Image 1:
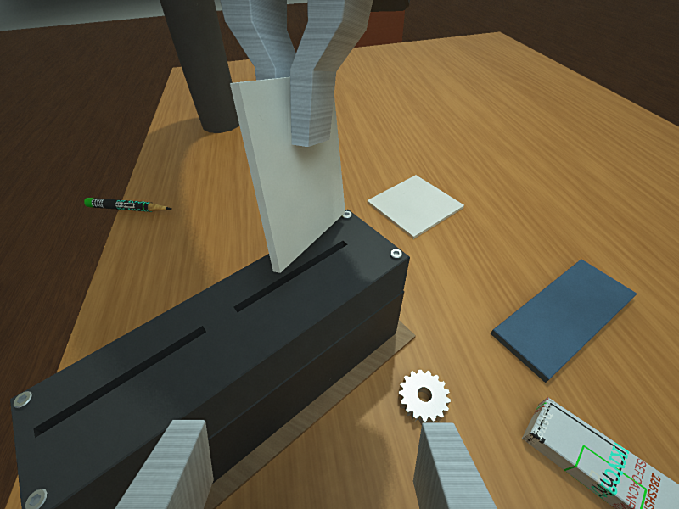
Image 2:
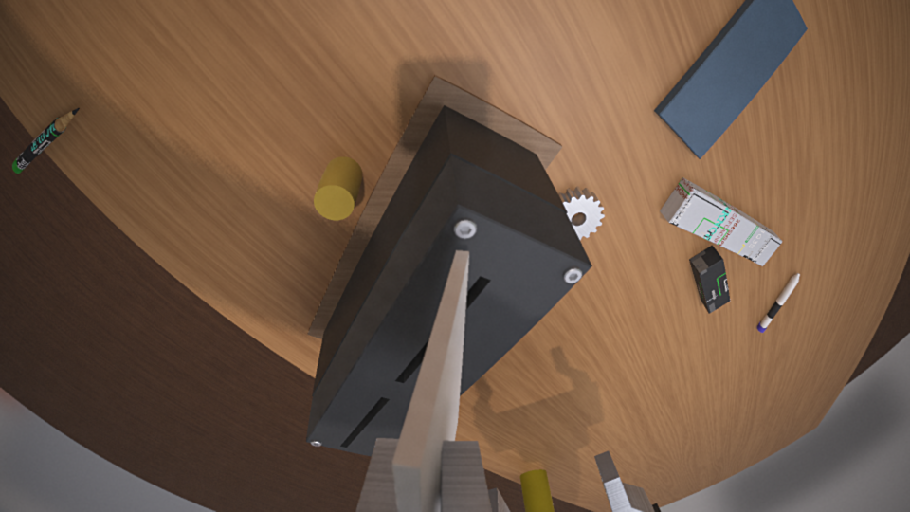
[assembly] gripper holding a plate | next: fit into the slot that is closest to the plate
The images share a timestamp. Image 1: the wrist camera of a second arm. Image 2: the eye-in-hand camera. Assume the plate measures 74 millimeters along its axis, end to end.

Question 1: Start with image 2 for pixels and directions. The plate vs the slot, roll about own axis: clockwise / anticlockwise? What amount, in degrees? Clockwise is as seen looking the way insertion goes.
28° anticlockwise

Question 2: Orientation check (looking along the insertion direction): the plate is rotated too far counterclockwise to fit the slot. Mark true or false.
True
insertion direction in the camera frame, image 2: [-0.06, -0.63, 0.77]
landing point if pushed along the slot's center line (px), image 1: [317, 257]
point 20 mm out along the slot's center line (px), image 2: [438, 382]
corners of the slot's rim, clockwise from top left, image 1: [233, 306], [343, 240], [347, 244], [237, 312]

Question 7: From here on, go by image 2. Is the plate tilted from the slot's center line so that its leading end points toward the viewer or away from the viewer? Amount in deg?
17° away
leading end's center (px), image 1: [314, 237]

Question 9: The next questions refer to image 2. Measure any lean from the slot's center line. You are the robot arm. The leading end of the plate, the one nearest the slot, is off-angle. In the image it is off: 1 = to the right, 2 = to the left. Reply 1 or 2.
1

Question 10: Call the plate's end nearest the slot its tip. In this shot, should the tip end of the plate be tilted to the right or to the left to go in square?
It should be tilted to the left.
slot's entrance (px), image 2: [436, 338]

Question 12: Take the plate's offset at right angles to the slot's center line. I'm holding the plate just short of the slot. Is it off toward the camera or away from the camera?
It's off toward the camera.
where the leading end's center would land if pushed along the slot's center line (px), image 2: [454, 312]
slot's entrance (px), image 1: [294, 273]
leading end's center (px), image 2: [457, 348]
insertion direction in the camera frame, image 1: [0.04, 0.66, 0.75]
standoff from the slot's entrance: 16.0 mm
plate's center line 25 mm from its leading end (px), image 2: [447, 400]
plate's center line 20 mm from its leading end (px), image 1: [309, 201]

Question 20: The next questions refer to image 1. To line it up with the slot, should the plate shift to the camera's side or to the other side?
the camera's side

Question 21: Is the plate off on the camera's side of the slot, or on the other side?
the other side
